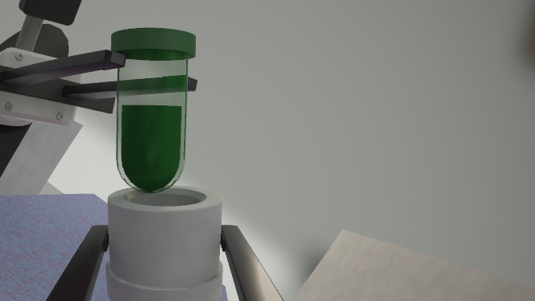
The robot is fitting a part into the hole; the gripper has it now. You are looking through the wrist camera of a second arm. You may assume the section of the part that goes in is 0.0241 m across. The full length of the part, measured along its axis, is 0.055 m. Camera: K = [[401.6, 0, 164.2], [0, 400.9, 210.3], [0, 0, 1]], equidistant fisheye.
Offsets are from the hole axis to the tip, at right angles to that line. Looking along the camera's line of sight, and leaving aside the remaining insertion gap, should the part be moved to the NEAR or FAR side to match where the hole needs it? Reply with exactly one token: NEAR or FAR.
NEAR

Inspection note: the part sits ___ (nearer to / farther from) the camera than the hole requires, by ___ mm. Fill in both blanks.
Farther from, 4 mm

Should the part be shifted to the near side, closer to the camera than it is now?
Yes

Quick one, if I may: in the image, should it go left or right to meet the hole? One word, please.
right

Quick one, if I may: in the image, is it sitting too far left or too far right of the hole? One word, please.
left

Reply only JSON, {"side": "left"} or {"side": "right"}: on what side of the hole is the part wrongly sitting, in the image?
{"side": "left"}
